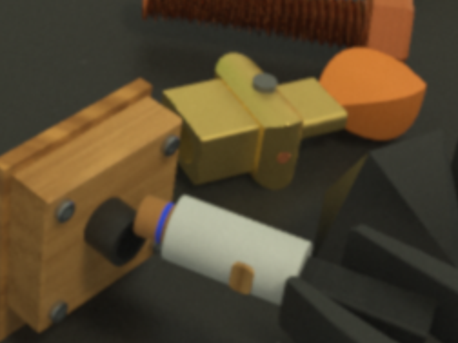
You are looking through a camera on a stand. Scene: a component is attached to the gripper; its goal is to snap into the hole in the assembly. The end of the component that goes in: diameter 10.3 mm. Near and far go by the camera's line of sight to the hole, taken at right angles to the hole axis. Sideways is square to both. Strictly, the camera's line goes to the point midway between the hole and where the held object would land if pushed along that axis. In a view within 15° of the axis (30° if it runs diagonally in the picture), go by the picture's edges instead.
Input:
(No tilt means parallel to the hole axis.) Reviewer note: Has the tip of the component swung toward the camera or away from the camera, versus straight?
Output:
The tip has swung 13.0° toward the camera.
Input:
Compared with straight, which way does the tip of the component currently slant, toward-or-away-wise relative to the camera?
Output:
Toward the camera
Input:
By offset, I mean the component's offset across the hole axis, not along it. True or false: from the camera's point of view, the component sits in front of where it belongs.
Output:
True
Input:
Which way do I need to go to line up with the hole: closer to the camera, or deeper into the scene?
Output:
Deeper into the scene.
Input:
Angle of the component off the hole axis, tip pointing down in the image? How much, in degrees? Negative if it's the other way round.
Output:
15.3
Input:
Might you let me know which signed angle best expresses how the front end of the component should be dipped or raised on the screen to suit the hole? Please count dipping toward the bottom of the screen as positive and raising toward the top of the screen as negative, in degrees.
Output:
-15.3°
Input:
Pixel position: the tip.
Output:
(141, 214)
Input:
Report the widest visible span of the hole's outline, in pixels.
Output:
41 px
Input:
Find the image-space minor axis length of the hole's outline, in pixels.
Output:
19 px
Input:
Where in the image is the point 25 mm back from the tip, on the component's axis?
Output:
(237, 251)
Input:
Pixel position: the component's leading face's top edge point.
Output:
(148, 195)
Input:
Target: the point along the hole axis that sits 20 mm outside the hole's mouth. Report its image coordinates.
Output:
(189, 287)
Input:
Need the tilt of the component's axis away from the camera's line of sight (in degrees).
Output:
76.6 degrees
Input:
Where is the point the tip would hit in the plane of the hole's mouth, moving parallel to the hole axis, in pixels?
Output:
(133, 208)
